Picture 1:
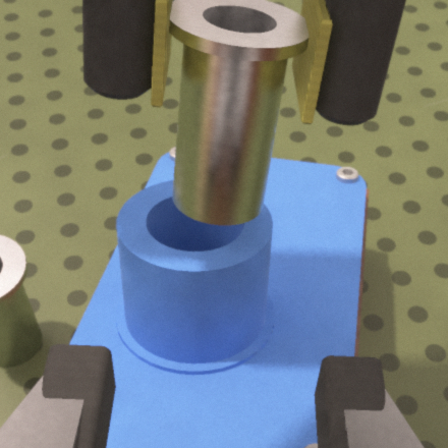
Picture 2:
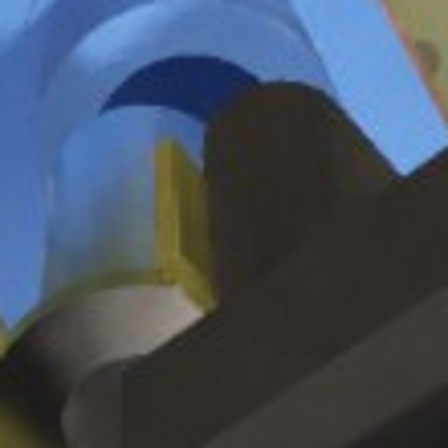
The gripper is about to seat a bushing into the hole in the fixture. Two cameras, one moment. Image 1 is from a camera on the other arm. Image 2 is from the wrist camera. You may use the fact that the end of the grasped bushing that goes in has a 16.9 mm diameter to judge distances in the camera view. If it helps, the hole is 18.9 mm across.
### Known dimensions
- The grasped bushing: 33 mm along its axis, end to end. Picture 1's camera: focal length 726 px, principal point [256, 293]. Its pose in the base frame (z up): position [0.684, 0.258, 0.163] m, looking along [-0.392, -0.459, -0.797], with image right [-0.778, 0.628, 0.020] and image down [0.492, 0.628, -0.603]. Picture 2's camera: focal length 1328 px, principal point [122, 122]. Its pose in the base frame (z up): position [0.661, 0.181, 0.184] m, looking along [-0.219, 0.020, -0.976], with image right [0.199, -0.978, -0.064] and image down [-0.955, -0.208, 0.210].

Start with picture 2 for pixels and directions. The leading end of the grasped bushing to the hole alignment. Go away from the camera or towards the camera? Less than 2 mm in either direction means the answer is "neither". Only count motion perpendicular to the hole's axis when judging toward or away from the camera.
neither
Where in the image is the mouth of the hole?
[189, 147]
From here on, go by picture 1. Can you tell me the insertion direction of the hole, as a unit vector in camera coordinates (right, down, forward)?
[-0.05, 0.74, 0.67]
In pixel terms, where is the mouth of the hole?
[195, 221]
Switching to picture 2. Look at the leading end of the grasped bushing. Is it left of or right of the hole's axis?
Left
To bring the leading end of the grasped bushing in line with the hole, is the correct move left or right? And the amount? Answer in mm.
4.9 mm right
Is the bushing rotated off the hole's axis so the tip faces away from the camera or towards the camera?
Towards
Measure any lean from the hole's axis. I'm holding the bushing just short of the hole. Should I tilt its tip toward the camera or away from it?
Away from the camera.
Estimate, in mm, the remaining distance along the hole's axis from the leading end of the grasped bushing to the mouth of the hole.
6.8 mm
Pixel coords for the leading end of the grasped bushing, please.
[143, 187]
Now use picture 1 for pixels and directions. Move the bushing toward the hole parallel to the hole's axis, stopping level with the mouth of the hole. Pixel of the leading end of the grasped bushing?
[217, 228]
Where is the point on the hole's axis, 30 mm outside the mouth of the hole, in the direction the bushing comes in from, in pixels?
[194, 74]
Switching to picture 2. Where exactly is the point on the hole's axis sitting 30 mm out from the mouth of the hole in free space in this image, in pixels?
[222, 301]
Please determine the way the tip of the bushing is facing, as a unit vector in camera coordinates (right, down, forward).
[0.01, -0.45, 0.89]
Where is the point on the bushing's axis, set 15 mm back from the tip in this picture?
[145, 277]
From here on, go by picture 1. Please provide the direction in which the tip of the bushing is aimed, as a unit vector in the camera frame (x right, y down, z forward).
[-0.14, 0.76, 0.63]
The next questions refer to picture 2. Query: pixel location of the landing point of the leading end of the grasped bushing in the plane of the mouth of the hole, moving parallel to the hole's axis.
[140, 158]
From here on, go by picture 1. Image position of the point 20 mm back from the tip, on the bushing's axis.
[230, 98]
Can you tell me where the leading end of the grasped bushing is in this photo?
[218, 199]
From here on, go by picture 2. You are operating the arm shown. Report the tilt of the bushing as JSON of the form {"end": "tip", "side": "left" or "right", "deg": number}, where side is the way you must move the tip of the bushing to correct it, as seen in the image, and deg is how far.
{"end": "tip", "side": "left", "deg": 3}
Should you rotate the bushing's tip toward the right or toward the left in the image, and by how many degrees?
Toward the left, 3°
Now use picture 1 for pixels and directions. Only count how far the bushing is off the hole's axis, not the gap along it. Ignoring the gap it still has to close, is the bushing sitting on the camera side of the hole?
Yes
